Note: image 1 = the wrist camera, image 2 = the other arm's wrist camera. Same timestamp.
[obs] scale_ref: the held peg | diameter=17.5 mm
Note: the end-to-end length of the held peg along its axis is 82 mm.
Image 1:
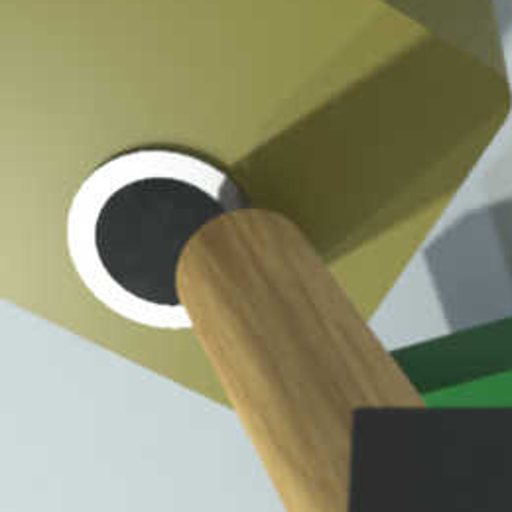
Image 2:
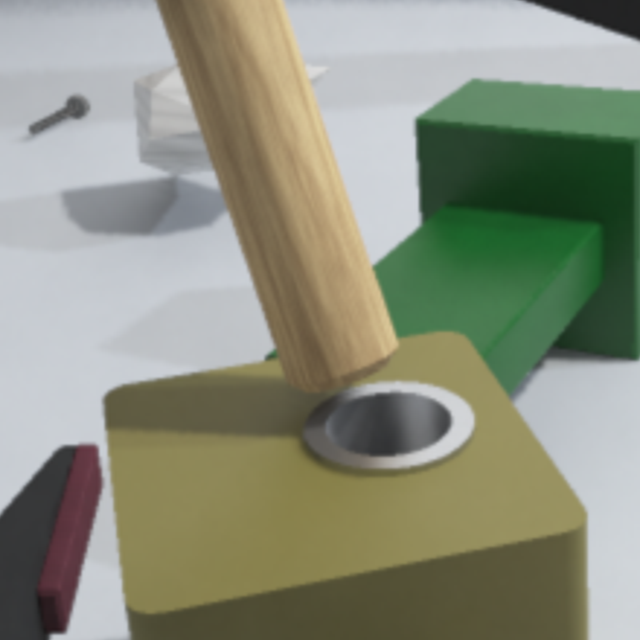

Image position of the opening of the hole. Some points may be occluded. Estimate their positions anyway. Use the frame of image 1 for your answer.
(166, 243)
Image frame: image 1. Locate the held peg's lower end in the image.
(240, 267)
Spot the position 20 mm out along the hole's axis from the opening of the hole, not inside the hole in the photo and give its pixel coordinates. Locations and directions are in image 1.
(142, 322)
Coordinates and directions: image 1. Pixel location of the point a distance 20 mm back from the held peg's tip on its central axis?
(286, 342)
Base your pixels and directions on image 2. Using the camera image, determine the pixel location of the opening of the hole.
(388, 422)
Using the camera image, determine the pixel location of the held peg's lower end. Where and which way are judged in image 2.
(346, 375)
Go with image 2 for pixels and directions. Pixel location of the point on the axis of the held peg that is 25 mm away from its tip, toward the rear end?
(292, 217)
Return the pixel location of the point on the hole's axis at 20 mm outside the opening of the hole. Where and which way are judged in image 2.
(380, 297)
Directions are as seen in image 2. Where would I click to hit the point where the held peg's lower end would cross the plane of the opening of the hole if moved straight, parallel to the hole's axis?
(348, 398)
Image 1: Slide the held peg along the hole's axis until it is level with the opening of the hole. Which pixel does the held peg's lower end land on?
(243, 252)
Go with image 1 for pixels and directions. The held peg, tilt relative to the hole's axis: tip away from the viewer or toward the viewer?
Away
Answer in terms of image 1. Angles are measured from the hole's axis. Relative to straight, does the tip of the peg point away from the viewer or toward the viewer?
away
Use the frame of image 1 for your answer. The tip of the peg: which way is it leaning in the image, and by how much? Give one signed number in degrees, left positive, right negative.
20°
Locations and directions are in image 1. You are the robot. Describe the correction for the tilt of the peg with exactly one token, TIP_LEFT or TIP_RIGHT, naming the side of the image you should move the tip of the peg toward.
TIP_RIGHT
